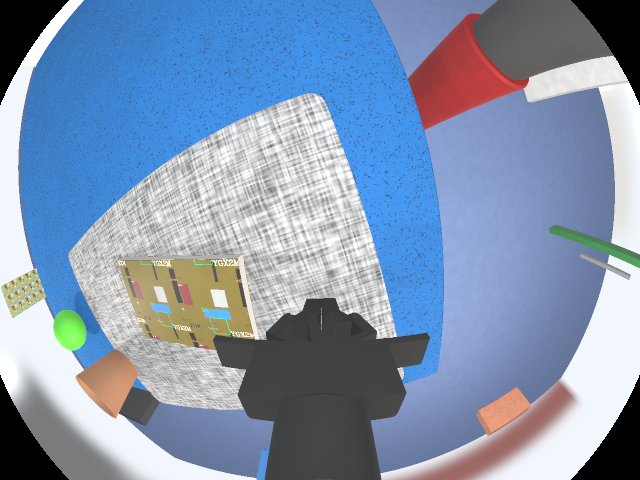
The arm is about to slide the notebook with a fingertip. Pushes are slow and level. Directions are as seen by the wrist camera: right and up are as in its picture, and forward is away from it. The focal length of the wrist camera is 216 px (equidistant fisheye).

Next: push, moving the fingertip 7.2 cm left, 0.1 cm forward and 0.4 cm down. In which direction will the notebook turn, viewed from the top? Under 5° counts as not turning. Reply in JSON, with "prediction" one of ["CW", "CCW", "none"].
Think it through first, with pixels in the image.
The push goes from [321, 308] to [235, 308].
In the image, it goes mostly left.
The center of mass is at [181, 304].
The push's line passes through the center of mass.
Pushing left, through the center of mass, slides it with almost no turn.
Answer: {"prediction": "none"}
